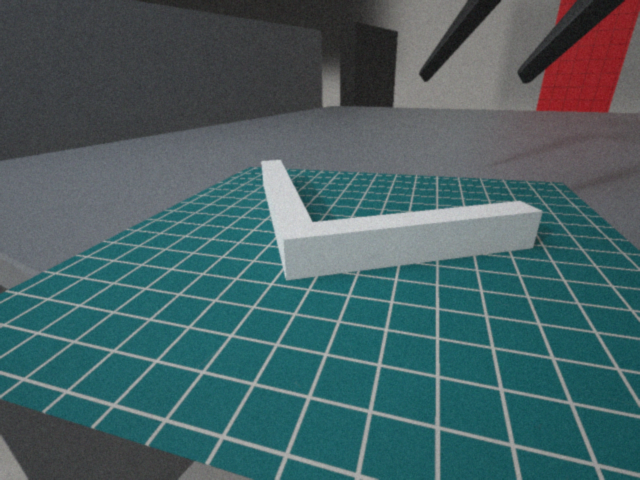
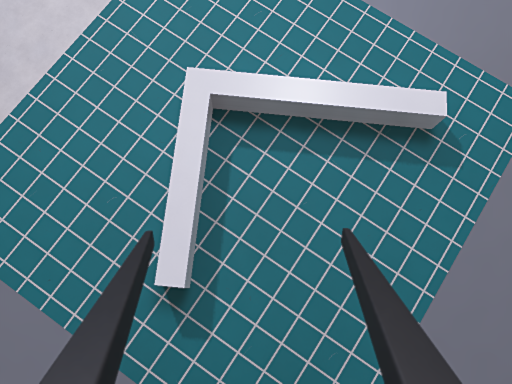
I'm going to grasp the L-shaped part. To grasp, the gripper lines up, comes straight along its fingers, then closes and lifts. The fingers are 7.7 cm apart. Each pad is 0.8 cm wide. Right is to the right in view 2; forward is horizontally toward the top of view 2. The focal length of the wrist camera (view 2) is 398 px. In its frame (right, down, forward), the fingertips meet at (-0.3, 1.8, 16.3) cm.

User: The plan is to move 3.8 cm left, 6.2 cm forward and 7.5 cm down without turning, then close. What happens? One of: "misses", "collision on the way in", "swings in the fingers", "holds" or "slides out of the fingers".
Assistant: holds

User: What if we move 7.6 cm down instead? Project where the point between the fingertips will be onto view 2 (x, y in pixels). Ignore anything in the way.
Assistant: (248, 251)

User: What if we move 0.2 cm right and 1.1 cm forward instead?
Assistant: (254, 208)
